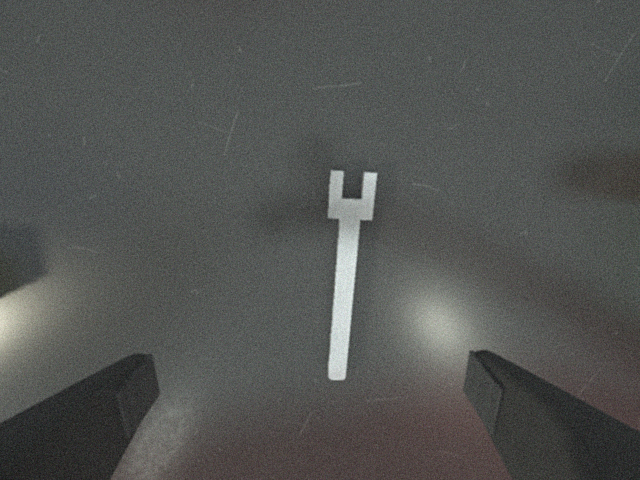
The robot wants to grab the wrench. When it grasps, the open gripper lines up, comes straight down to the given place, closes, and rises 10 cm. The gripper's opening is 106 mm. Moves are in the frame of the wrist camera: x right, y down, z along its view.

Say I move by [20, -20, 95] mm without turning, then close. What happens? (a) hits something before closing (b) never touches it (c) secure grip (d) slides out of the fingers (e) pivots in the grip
b

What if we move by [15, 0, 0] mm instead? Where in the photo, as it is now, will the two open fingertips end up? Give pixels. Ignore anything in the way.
[200, 373] and [508, 370]
